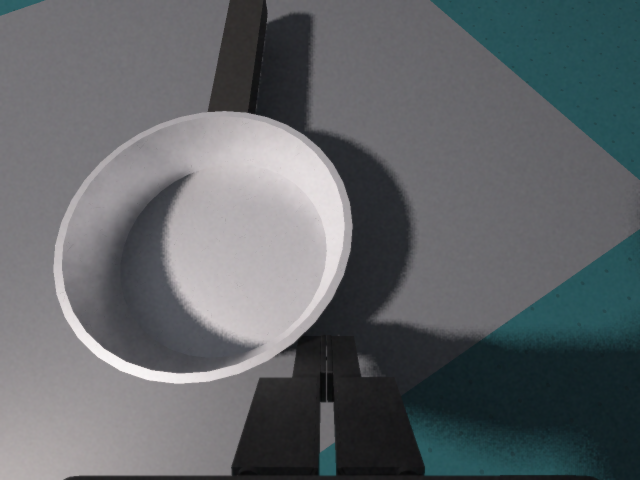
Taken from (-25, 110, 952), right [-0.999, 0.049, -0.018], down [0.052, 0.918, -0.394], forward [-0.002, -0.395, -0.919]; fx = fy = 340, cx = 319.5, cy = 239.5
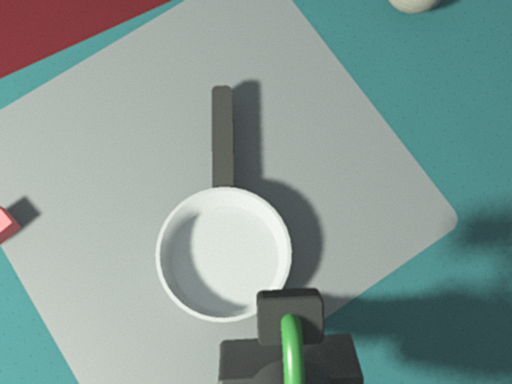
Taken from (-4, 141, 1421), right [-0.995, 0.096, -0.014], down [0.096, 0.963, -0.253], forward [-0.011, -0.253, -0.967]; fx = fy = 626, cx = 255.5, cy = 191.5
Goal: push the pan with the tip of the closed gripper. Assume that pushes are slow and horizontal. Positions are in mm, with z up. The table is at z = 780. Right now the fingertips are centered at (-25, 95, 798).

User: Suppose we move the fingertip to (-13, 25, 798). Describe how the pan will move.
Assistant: It slides, and turns counterclockwise by about 30° (seen from above).

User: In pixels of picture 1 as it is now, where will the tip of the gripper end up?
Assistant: (295, 207)

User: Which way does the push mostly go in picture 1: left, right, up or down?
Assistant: up

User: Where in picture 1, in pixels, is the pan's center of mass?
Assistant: (222, 226)

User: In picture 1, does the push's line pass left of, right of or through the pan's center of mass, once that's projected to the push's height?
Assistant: Right of it
